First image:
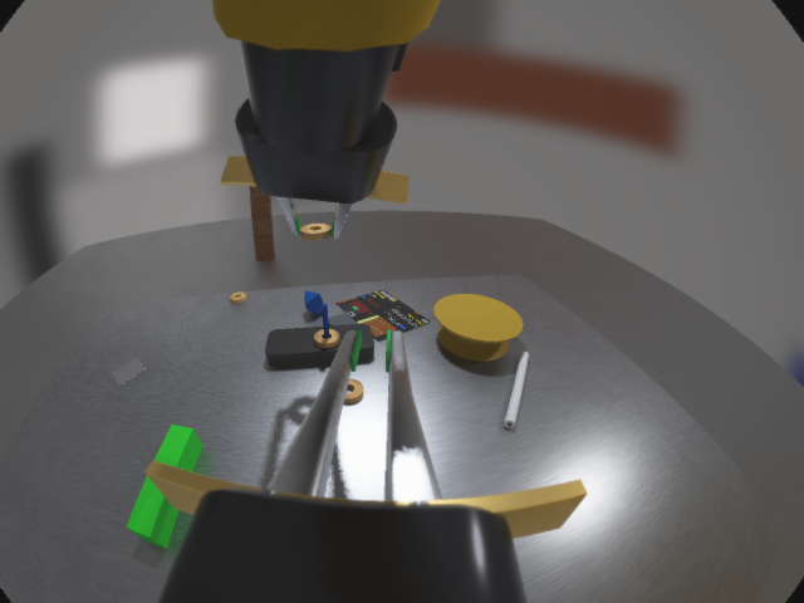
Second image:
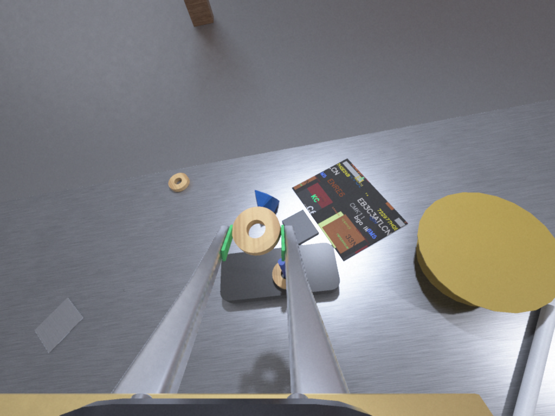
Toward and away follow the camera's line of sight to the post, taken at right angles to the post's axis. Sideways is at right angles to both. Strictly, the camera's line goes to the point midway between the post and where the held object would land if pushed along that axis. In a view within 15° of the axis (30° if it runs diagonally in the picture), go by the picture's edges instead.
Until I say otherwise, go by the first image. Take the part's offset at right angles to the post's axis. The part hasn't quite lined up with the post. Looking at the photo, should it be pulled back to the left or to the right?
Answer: It should be pulled back to the right.

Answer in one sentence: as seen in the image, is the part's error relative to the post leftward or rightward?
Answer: Its error is leftward.

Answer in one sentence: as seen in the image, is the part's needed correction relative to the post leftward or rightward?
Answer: Its needed correction is rightward.

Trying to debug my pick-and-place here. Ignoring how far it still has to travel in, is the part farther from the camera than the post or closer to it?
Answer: Closer
